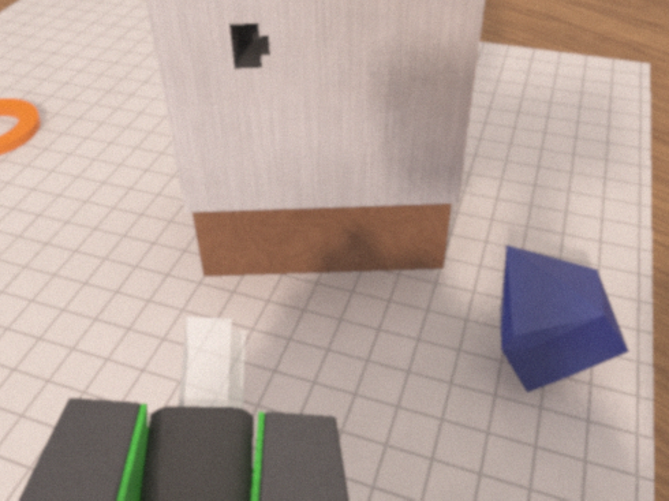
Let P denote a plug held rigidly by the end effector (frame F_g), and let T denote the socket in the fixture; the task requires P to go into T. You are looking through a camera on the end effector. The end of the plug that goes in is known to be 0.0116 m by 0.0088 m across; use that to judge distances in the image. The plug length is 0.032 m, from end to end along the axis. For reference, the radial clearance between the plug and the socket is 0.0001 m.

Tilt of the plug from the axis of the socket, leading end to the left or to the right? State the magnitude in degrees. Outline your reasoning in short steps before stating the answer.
Leading end at (209, 337)
20 mm back along its center line: (200, 467)
If it were straight, that would be at (194, 457)
The difference has a component of 6.9 px to the right
At about 7.53 px/mm, that's 6.9 / 7.53 = 0.9 mm
Its rear end leans asin(0.9 / 20) = 3° that way, so its leading end points to the left
Final answer: 3 degrees left

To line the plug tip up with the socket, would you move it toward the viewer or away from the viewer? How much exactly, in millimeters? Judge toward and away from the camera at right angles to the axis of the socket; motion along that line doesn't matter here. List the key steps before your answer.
Leading end at (209, 337), socket at (246, 46)
Gap along the axis ≈ 81.9 mm
Pushed straight in, it lands at (241, 72)
Its miss has a component of 26.7 px away from the viewer
Scale that way ≈ 3.67 px/mm
Offset = 26.7 / 3.67 = 7.3 mm
Final answer: 7.3 mm toward

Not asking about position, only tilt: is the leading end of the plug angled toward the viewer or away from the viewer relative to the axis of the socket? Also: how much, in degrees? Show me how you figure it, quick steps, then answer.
Leading end at (209, 337)
20 mm back along its center line: (200, 467)
If it were straight, that would be at (194, 457)
The difference has a component of 10.6 px away from the viewer
At about 4.0 px/mm, that's 10.6 / 4.0 = 2.6 mm
Its rear end leans asin(2.6 / 20) = 7° that way, so its leading end points toward the viewer
Final answer: 7 degrees toward

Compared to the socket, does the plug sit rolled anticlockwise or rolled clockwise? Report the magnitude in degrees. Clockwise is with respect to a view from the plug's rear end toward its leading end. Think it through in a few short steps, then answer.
Across its leading end, its midline runs from (180, 337) to (237, 338)
Matched to the socket, that would run from (180, 339) to (237, 336)
So it's rolled about 8° clockwise
Final answer: 8 degrees clockwise
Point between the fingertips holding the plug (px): (201, 462)
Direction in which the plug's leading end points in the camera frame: [-0.03, -0.73, 0.69]
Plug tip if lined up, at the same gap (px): (214, 306)
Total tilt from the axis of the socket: 8 degrees
